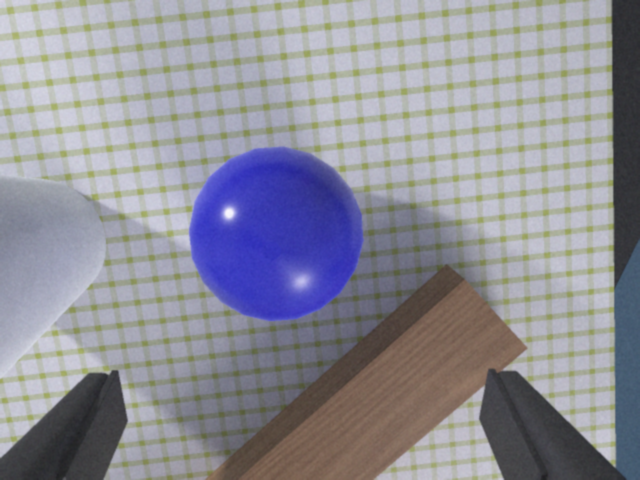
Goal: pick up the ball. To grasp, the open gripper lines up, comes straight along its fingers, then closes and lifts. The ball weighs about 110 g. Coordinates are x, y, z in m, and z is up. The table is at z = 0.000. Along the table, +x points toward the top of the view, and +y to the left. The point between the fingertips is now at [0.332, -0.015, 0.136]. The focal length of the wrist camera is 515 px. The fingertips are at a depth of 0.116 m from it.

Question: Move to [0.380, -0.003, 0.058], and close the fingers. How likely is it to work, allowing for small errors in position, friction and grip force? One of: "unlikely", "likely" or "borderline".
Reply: unlikely

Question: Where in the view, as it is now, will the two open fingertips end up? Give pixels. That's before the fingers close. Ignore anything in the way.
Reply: [156, 165] and [383, 166]

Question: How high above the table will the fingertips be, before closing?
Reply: 0.058 m
